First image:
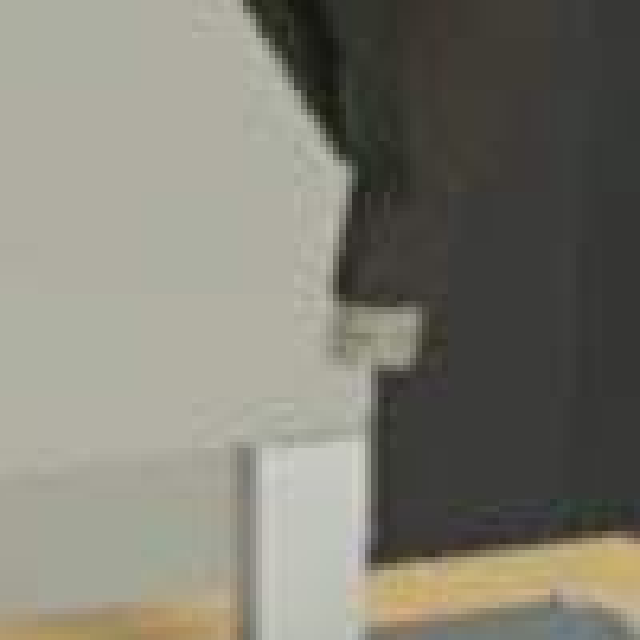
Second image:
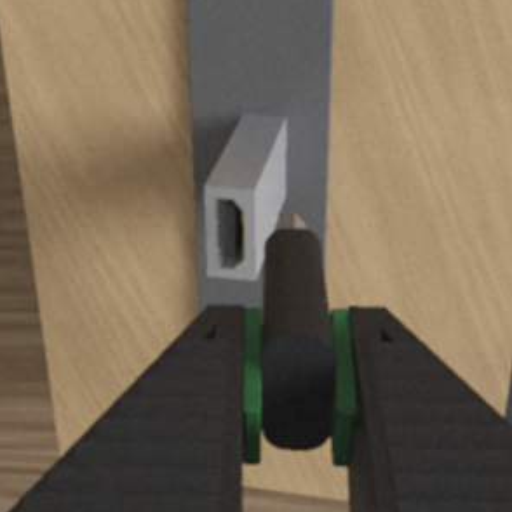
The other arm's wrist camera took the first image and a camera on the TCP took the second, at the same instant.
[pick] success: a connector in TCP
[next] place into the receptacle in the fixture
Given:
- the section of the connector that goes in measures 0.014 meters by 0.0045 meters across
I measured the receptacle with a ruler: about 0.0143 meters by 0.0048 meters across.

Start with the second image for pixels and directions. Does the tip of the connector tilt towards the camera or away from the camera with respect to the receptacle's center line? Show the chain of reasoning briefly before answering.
Tip at (291, 251)
30 mm back along its center line: (295, 346)
If it were straight, that would be at (258, 361)
The difference has a component of 24.5 px towards the camera
At about 6.07 px/mm, that's 24.5 / 6.07 = 4.0 mm
Its rear end leans asin(4.0 / 30) = 8° that way, so its tip points away from the camera
Answer: Away

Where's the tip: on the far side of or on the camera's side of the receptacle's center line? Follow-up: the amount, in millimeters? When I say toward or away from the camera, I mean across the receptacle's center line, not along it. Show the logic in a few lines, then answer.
The second image: tip at (291, 251), receptacle at (230, 234)
The first image: tip at (370, 363), receptacle at (299, 439)
Let g be the gap along the axis, d the offset away from the second image's camera, and s the offset to the right in the second image
s ≈ 10.7 mm
In the second image it looks -1.3 mm out along the axis: 0.51 g + 0.86 d - 0.06 s = -1.3
In the first image it looks 11.2 mm out along the axis: 0.98 g - 0.04 d - 0.18 s = 11.2
Solving: g = 13.0 mm, d = -8.5 mm
Answer: 8.5 mm to the camera's side

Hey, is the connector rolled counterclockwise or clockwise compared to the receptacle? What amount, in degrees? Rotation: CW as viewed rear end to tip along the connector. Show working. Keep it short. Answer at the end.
Across its tip, its midline runs from (277, 251) to (305, 252)
Matched to the receptacle, that would run from (277, 251) to (305, 252)
So it's rolled about 0°
Answer: 0°

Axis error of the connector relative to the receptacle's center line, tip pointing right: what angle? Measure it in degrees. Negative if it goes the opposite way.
-7

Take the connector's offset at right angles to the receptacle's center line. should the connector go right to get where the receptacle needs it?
no

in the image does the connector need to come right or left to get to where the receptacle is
left
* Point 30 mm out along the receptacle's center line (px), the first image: (301, 238)
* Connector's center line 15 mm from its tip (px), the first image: (389, 261)
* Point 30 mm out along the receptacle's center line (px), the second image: (190, 327)
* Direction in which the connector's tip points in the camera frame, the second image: [0.07, -0.38, 0.92]
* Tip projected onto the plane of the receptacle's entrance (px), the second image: (301, 215)
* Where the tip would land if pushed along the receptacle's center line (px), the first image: (368, 450)

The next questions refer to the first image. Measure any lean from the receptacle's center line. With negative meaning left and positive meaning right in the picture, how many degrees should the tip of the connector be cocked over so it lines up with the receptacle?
9°

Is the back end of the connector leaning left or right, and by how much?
Right, 9°
